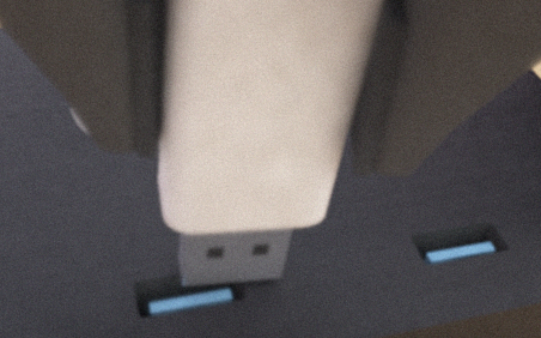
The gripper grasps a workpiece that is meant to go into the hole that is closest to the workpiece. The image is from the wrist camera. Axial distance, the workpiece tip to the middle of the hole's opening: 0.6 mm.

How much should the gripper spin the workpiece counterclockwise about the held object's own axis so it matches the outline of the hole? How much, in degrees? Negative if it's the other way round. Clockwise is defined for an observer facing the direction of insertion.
4.3
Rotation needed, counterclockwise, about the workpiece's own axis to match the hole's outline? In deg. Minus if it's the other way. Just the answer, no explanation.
4.3
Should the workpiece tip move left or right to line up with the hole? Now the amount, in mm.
left, 4.5 mm
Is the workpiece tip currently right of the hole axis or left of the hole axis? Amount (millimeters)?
right, 4.5 mm
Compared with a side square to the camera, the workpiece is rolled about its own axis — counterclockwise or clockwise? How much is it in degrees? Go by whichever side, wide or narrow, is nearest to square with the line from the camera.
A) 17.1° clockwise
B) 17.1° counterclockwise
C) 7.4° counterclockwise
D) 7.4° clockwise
B
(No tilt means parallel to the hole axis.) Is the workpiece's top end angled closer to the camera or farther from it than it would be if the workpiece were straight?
It's angled farther from the camera.
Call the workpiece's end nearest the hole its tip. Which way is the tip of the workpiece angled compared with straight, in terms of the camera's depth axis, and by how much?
Toward the camera, 1.8°
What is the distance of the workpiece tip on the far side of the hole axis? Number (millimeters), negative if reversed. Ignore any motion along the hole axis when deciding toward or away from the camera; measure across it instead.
3.1
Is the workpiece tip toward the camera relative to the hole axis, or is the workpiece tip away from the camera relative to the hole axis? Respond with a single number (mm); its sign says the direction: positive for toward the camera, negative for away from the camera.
-3.1
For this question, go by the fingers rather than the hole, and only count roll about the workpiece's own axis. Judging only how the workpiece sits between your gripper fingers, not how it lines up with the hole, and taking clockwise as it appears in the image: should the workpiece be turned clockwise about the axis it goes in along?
Yes
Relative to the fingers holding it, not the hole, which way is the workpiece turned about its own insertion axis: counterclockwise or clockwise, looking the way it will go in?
Counterclockwise
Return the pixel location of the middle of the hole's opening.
(189, 290)
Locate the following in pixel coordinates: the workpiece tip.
(229, 268)
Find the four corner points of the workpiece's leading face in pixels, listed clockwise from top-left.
(177, 257), (273, 250), (281, 279), (182, 287)
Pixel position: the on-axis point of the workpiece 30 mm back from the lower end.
(263, 61)
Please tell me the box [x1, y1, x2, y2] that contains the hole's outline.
[132, 264, 247, 318]
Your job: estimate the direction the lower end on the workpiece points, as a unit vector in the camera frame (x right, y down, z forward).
[-0.15, 0.77, 0.62]
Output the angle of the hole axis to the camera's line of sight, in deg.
36.3°
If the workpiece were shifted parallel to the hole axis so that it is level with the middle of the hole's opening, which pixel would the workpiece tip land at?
(229, 271)
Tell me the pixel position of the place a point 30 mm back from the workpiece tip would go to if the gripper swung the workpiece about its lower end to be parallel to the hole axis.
(249, 65)
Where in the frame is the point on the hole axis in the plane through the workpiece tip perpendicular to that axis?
(190, 287)
